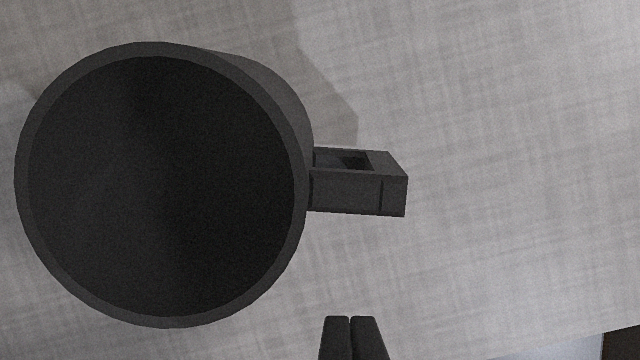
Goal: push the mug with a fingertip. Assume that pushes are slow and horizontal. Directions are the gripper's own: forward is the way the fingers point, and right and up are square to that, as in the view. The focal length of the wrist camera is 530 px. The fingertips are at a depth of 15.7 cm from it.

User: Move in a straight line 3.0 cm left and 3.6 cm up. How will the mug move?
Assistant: It slides along with almost no turn.
